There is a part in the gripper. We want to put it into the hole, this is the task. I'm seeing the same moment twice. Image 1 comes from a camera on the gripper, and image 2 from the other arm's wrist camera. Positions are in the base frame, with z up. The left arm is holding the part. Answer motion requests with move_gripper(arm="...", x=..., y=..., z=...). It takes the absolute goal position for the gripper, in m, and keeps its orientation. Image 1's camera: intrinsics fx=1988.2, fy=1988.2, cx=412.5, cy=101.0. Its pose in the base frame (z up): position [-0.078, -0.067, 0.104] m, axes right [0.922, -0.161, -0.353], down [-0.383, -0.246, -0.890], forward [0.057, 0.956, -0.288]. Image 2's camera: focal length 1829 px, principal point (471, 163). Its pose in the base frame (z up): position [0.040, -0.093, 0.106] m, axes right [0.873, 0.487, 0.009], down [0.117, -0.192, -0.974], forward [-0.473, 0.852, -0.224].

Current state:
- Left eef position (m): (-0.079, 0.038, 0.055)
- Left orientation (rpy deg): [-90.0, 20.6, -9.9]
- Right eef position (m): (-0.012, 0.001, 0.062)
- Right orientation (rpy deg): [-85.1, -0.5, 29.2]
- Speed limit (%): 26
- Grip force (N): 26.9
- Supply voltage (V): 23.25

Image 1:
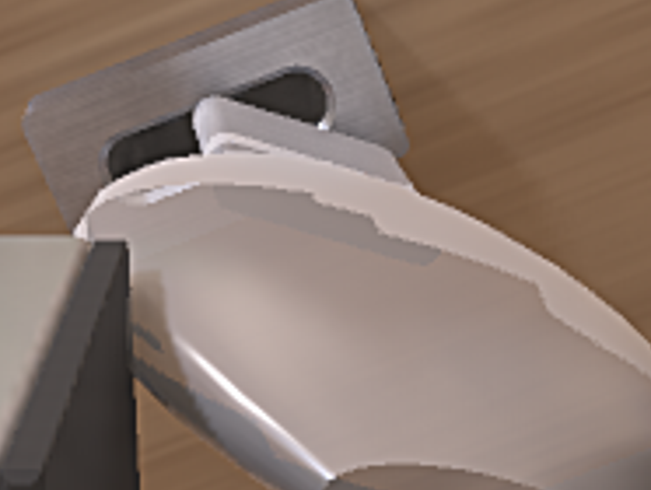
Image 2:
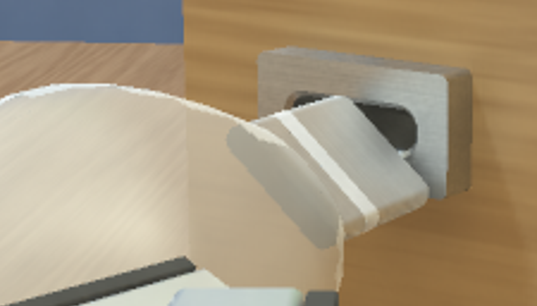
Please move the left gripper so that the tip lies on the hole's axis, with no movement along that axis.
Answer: move_gripper(arm="left", x=-0.085, y=0.038, z=0.057)
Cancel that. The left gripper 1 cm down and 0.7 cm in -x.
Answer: move_gripper(arm="left", x=-0.086, y=0.038, z=0.045)
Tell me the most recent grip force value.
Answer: 26.9 N
